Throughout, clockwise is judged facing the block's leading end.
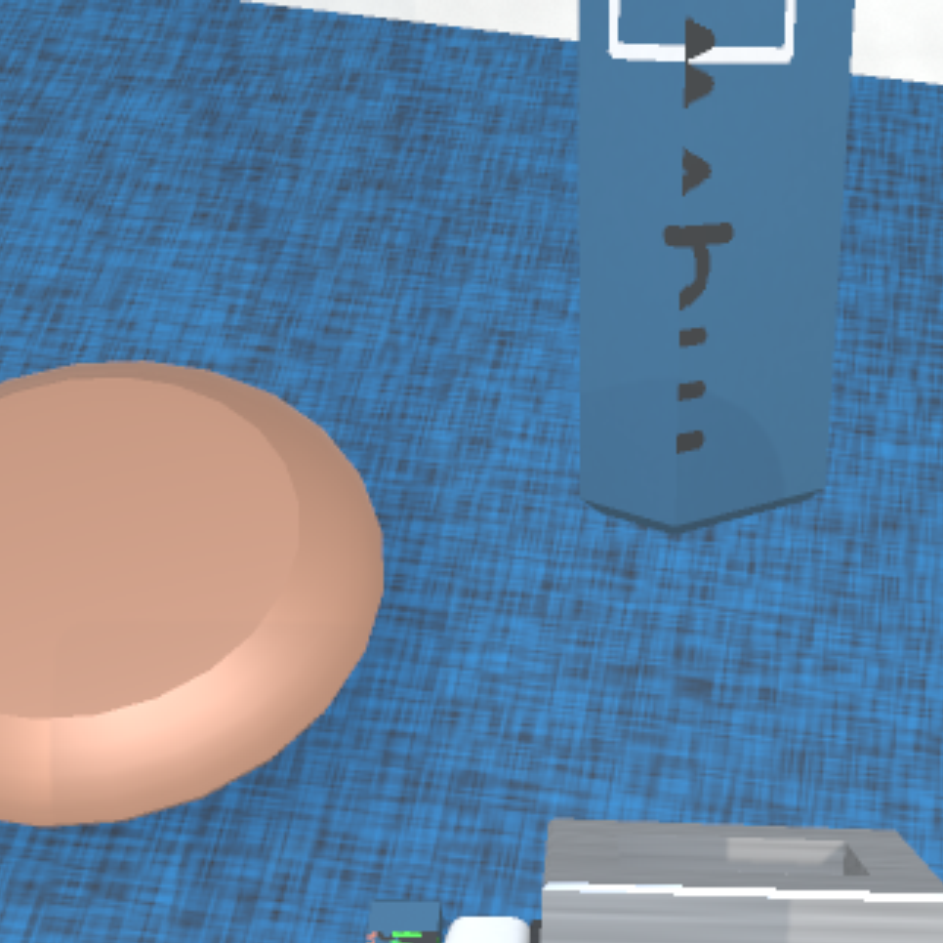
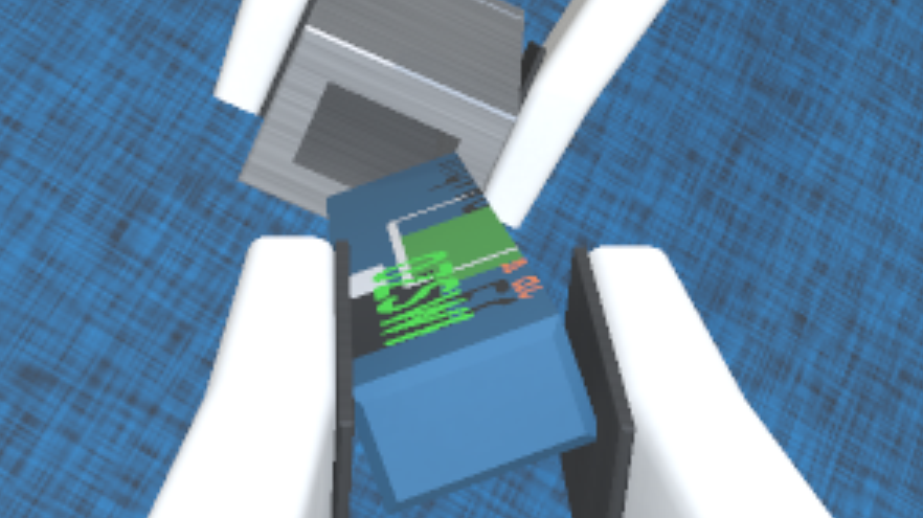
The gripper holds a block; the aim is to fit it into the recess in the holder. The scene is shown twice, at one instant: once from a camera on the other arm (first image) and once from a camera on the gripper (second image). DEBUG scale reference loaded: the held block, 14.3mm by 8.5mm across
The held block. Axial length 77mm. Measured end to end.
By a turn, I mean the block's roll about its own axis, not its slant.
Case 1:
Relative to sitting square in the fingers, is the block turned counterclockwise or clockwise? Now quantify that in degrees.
22° clockwise
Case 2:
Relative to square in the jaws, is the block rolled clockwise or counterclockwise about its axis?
clockwise
